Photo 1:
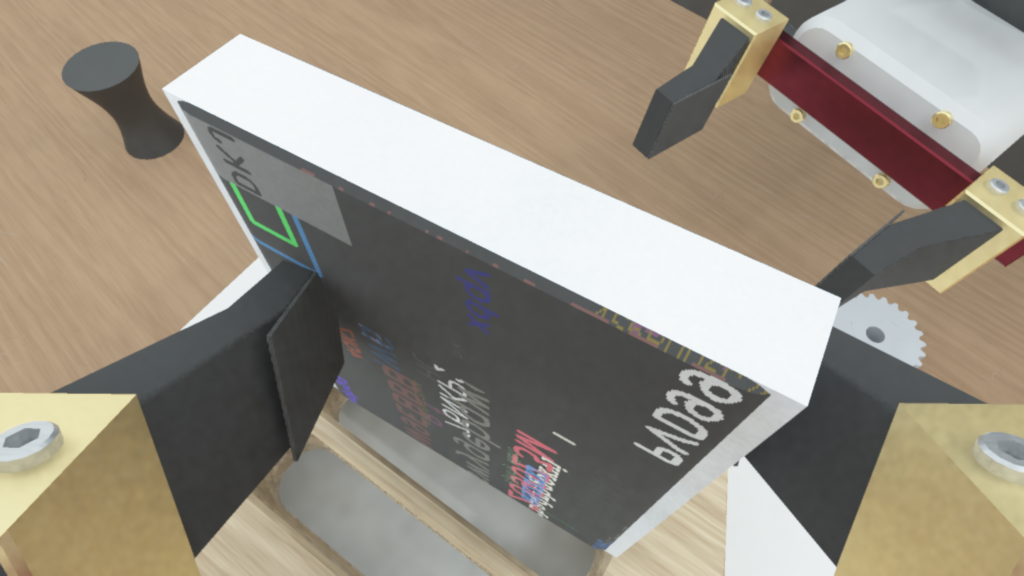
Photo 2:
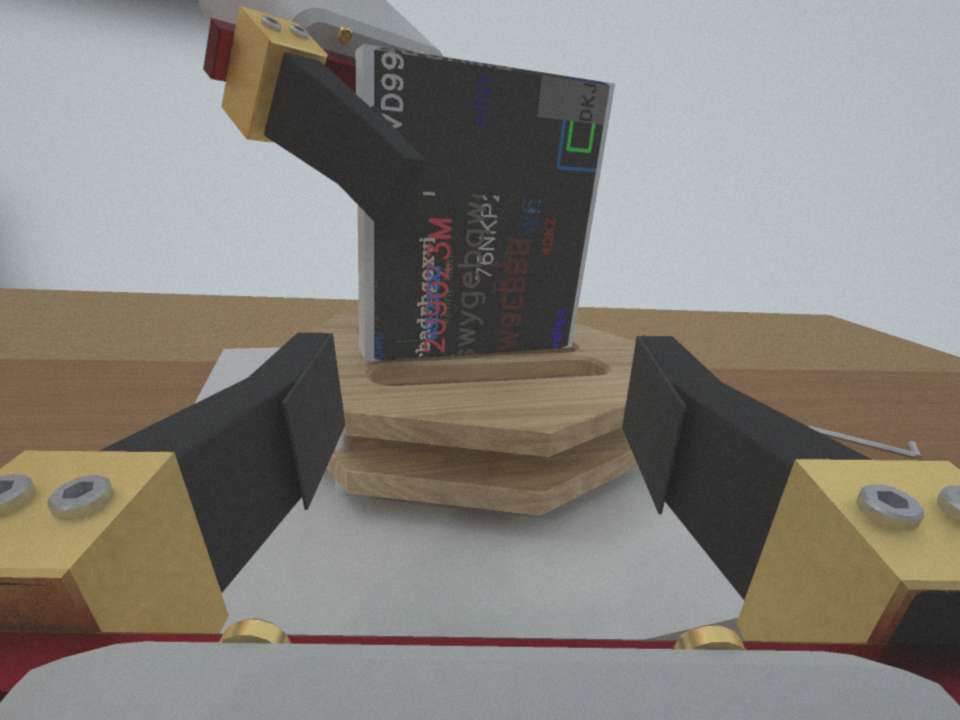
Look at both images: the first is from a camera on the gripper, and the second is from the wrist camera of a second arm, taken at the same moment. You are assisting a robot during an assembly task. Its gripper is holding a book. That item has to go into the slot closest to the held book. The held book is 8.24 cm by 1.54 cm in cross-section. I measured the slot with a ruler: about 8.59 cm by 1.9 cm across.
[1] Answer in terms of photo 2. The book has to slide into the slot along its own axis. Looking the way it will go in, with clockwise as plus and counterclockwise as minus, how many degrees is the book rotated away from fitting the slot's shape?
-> -5°
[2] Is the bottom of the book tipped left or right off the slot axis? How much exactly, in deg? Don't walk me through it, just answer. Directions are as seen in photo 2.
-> 1° left
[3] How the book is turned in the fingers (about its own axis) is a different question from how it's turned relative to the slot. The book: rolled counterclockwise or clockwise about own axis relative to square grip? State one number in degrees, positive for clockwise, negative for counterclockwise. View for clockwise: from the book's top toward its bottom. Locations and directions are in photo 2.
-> 29
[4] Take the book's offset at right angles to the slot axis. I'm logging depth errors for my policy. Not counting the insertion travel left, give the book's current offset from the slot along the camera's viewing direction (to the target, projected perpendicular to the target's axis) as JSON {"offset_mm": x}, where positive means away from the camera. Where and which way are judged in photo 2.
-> {"offset_mm": -7}
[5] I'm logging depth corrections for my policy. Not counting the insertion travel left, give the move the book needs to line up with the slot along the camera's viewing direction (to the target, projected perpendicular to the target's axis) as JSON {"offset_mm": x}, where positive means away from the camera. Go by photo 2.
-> {"offset_mm": 7}
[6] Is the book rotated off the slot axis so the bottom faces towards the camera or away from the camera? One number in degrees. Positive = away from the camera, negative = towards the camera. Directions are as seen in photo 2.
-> 3
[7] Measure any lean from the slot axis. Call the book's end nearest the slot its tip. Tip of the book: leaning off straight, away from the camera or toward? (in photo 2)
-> Away
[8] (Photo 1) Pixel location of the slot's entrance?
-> (451, 457)
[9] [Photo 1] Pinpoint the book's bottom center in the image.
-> (476, 440)
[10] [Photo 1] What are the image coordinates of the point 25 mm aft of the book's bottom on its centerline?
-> (474, 403)
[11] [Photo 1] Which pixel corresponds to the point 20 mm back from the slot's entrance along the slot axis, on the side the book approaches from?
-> (442, 435)
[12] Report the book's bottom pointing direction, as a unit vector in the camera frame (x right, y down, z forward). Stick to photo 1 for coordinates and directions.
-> [-0.03, 0.54, 0.84]
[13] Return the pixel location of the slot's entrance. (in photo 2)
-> (474, 346)
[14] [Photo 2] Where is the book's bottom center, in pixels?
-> (471, 347)
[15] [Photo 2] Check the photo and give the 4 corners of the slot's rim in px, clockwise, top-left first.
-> (362, 342), (562, 337), (582, 350), (366, 358)
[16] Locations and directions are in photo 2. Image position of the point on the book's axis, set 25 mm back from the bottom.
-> (476, 283)
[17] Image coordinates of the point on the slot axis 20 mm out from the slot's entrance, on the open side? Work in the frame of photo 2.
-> (478, 297)
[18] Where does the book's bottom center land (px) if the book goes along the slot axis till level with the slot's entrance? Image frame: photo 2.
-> (471, 352)
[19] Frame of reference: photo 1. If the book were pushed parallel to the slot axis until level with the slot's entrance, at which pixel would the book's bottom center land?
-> (477, 443)
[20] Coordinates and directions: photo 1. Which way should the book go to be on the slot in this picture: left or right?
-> left
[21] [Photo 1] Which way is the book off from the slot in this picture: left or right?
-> right
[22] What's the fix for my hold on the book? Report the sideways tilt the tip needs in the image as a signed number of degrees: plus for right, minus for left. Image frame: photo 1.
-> 2°
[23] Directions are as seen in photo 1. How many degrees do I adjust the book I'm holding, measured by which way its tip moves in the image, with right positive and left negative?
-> 2°
